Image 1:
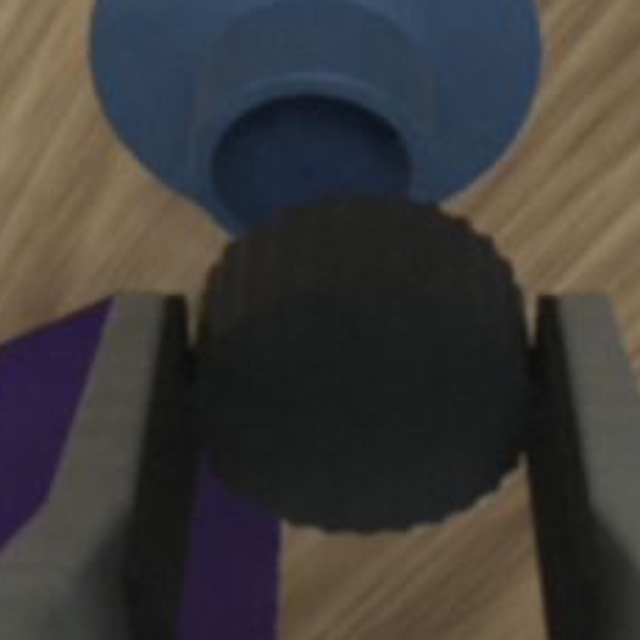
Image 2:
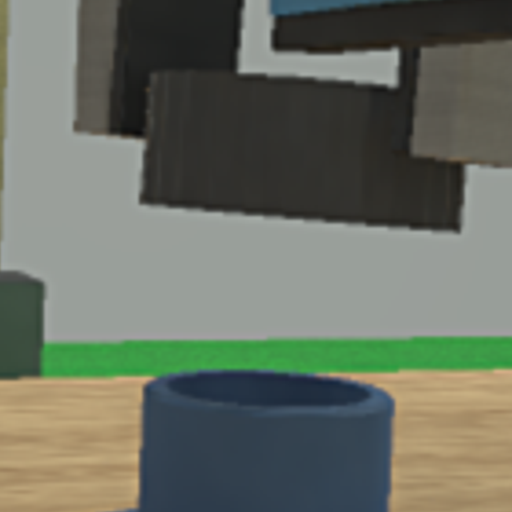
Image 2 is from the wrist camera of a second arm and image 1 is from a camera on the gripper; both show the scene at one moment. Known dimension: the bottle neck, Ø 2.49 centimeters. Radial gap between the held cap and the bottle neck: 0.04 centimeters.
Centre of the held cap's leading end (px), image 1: [361, 322]
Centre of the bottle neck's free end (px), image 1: [311, 174]
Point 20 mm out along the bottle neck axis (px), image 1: [306, 317]
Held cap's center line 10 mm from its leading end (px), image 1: [361, 397]
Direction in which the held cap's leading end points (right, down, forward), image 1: [0.00, -0.59, 0.81]
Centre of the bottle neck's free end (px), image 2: [268, 389]
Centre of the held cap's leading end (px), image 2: [298, 218]
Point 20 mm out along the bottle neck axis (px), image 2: [276, 186]
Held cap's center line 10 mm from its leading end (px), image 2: [307, 114]
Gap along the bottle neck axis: 17.4 mm
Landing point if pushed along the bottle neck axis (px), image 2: [290, 399]
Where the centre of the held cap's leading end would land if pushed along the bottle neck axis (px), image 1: [361, 199]
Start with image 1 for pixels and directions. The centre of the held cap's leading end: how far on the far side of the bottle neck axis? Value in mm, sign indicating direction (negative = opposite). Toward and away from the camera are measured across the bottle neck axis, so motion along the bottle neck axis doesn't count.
3.3
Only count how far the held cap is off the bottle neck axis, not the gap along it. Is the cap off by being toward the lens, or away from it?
Away from the lens, 3.3 mm.
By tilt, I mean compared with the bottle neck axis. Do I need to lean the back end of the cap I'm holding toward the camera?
No.
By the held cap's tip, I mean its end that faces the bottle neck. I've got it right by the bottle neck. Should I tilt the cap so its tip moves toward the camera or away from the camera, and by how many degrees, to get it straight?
Tip toward the camera, 5°
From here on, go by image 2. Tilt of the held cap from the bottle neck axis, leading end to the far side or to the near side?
Near side
